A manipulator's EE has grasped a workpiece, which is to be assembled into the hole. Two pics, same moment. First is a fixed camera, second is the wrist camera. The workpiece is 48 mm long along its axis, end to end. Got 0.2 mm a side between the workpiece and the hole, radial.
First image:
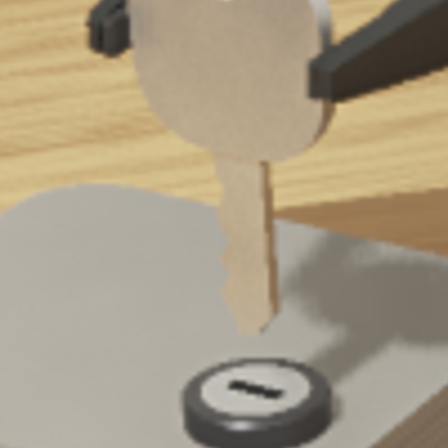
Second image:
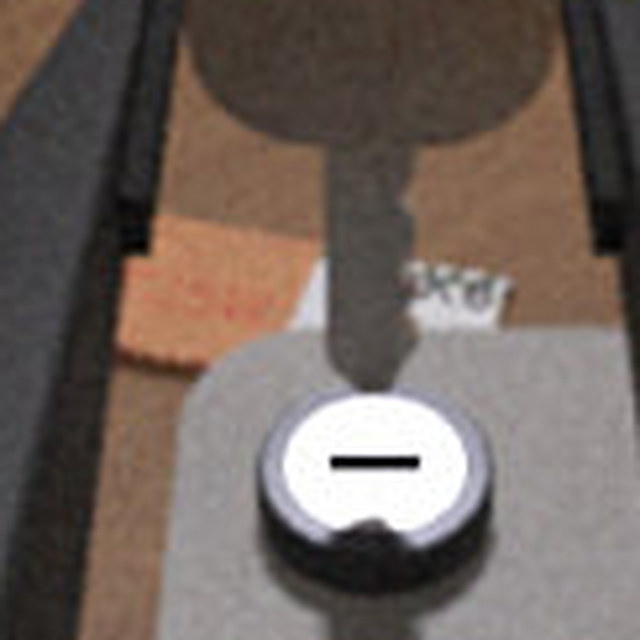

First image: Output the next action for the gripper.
It's lined up and straight, so slide it straight in.
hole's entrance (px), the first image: [255, 390]
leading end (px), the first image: [251, 332]
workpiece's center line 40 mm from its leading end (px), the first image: [229, 5]
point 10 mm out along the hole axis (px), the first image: [250, 313]
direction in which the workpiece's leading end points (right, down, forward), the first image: [0.01, 0.80, 0.60]
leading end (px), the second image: [374, 385]
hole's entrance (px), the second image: [375, 463]
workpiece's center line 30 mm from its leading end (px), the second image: [372, 48]
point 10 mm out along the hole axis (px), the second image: [375, 359]
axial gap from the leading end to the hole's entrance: 7.5 mm
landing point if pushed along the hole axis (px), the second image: [374, 463]
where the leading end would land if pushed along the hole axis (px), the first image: [256, 390]
